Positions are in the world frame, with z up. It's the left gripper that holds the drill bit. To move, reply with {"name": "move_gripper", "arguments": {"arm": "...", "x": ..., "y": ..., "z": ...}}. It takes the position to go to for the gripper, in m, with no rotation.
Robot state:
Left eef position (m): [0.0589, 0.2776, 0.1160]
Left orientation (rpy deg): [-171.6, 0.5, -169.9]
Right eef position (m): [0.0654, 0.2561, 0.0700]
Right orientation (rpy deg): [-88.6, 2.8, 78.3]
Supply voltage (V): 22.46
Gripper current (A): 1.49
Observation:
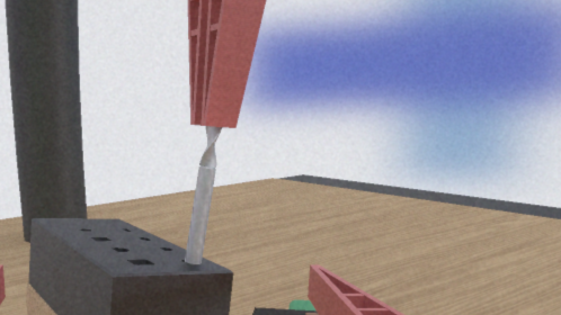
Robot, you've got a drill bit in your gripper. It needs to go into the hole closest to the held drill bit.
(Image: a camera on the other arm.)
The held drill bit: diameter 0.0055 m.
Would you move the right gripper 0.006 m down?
{"name": "move_gripper", "arguments": {"arm": "right", "x": 0.0654, "y": 0.2561, "z": 0.0640}}
